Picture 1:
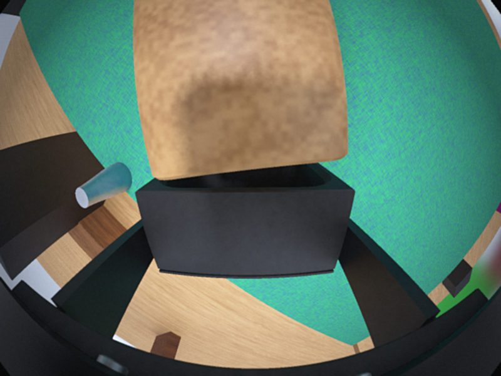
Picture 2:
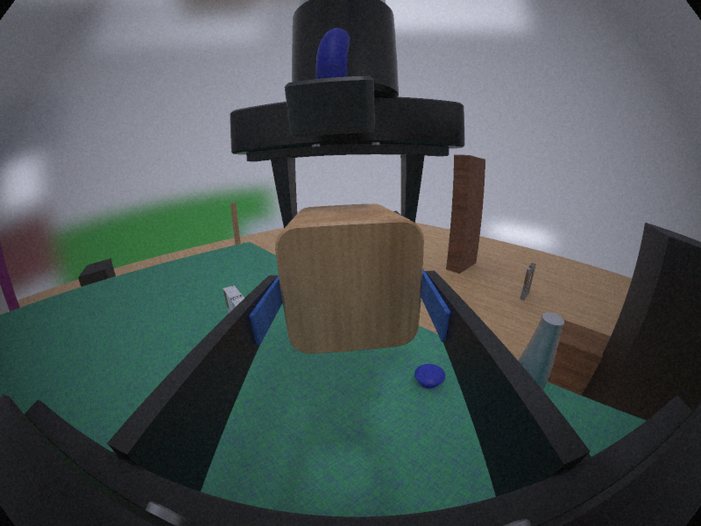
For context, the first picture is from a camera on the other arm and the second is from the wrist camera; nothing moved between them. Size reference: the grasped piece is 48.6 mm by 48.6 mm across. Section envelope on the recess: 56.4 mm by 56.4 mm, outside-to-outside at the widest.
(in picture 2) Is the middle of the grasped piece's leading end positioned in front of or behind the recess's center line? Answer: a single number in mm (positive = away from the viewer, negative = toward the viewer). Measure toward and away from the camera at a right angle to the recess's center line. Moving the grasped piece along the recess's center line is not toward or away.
-17.7
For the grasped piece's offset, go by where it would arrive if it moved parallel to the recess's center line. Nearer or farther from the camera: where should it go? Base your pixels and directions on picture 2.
farther
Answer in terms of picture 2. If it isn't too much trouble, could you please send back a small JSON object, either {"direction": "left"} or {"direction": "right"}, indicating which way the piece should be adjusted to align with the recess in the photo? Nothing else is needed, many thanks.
{"direction": "right"}
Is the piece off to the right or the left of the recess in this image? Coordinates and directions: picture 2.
The left
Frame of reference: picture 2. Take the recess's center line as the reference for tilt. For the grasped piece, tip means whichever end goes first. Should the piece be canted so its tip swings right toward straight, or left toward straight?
Right
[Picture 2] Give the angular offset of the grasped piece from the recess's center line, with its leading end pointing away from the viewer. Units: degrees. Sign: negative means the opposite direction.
2
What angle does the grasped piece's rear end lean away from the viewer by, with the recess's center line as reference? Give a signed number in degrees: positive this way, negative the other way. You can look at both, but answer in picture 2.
-2
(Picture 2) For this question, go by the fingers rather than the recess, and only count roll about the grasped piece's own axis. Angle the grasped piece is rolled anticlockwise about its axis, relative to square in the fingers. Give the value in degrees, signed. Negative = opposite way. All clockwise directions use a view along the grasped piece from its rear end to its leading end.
0
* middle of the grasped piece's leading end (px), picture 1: x=249, y=149
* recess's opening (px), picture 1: x=245, y=162
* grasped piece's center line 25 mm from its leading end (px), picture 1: x=239, y=72
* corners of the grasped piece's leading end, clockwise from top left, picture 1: x=147, y=183, x=198, y=147, x=301, y=135, x=354, y=159
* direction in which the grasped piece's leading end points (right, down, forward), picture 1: [0.12, 0.92, 0.37]
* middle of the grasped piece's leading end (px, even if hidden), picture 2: x=343, y=250
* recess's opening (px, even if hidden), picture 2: x=348, y=276
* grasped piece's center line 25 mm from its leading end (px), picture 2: x=346, y=265
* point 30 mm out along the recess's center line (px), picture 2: x=346, y=299
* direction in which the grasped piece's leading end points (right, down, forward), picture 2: [-0.08, -0.31, 0.95]
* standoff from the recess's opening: 8.5 mm
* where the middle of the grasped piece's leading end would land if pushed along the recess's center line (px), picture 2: x=344, y=246
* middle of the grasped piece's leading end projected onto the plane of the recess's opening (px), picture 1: x=249, y=174
